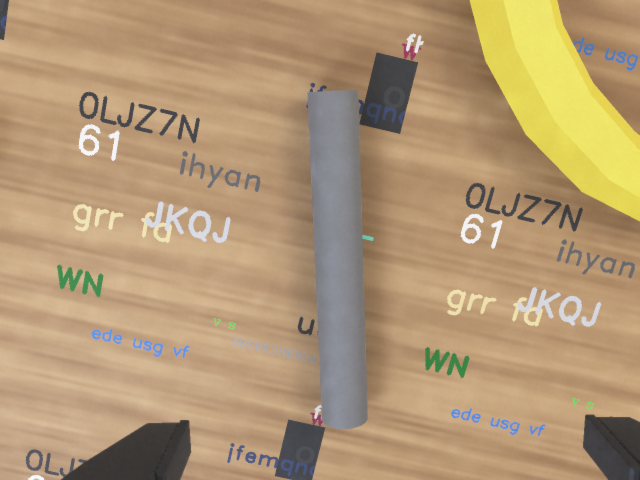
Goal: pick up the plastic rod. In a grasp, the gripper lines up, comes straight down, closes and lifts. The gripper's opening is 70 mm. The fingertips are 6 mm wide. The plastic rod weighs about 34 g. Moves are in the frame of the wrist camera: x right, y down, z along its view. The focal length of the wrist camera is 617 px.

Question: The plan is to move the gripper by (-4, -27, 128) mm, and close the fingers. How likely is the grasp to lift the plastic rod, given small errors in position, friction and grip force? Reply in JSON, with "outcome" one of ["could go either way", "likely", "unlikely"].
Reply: {"outcome": "could go either way"}

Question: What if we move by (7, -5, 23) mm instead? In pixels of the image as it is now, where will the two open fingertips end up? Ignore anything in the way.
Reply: (246, 378) and (571, 374)

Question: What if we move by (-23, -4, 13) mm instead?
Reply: (87, 396) and (437, 391)

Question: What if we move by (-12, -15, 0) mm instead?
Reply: (124, 353) and (516, 347)
